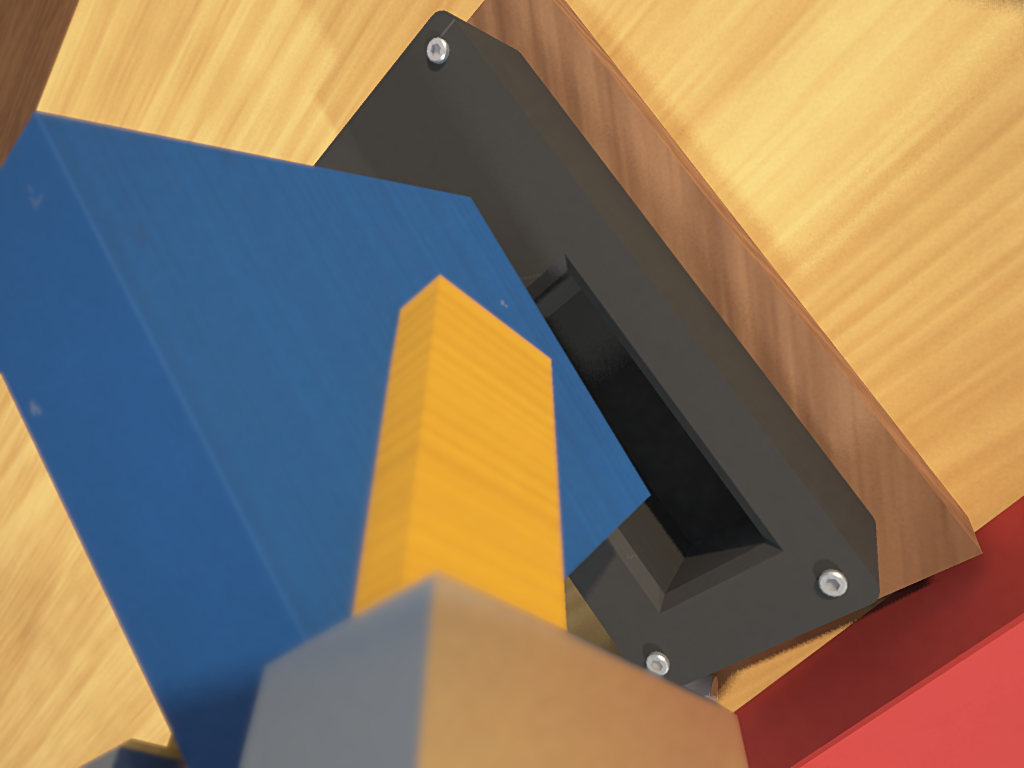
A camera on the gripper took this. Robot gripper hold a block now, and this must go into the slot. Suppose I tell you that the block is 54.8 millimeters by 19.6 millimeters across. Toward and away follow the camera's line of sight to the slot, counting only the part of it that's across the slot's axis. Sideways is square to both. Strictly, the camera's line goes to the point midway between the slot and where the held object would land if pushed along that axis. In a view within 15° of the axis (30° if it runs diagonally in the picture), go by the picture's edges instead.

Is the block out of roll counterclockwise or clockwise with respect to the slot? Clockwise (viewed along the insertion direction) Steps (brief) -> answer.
Across its leading end, its midline runs from [430, 233] to [599, 521]
Matched to the slot, that would run from [423, 240] to [608, 516]
So it's rolled about 4° clockwise
Answer: Clockwise
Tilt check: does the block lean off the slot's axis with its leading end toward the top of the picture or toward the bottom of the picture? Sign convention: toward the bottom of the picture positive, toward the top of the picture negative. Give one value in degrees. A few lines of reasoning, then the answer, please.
Leading end at [512, 372]
50 mm back along its center line: [278, 434]
If it were straight, that would be at [287, 459]
The difference has a component of 25.9 px toward the top of the picture
At about 10.06 px/mm, that's 25.9 / 10.06 = 2.6 mm
Its rear end leans asin(2.6 / 50) = 3° that way, so its leading end points toward the bottom of the picture
Answer: 3
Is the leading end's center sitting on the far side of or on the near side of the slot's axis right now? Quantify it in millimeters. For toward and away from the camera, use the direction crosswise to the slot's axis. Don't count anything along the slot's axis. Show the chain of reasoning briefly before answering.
Leading end at [512, 372], slot at [613, 437]
Gap along the axis ≈ 12.6 mm
Pushed straight in, it lands at [543, 360]
Its miss has a component of 22.6 px to the far side
Scale that way ≈ 5.18 px/mm
Offset = 22.6 / 5.18 = 4.4 mm
Answer: Far side, 4.4 mm
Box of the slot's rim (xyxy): [480, 270, 765, 599]
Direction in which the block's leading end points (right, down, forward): [0.46, -0.14, 0.88]
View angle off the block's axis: 29°
